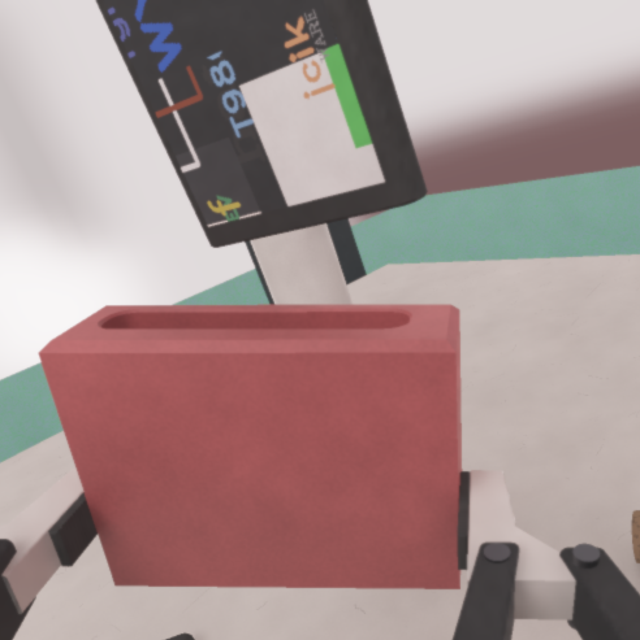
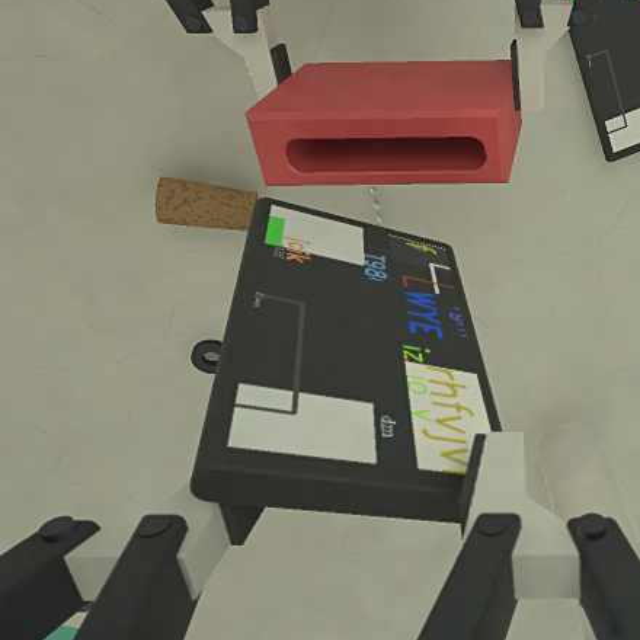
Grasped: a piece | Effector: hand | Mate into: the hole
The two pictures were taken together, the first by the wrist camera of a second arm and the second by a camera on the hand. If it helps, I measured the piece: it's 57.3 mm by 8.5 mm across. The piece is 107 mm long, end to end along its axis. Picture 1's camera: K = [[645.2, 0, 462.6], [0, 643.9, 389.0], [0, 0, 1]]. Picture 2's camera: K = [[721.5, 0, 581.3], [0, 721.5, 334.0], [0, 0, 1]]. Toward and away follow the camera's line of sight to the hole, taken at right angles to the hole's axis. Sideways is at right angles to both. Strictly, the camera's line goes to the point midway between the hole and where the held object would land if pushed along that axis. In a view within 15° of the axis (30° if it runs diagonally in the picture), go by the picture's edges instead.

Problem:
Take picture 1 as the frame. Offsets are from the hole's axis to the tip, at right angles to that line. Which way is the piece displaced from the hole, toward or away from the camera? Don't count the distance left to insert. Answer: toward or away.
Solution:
away
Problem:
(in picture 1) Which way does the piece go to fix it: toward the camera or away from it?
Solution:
Toward the camera, 15.1 mm.
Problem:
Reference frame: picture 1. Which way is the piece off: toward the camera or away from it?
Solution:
Away from the camera, 15.1 mm.
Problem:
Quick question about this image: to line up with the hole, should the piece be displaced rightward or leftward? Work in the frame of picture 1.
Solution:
It should be displaced leftward.
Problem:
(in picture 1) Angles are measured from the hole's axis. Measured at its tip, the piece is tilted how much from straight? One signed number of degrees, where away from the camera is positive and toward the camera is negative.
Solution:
-5°
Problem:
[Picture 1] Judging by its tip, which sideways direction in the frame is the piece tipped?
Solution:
Right
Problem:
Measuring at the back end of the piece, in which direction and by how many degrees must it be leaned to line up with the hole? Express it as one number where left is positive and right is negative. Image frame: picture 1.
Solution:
-15°
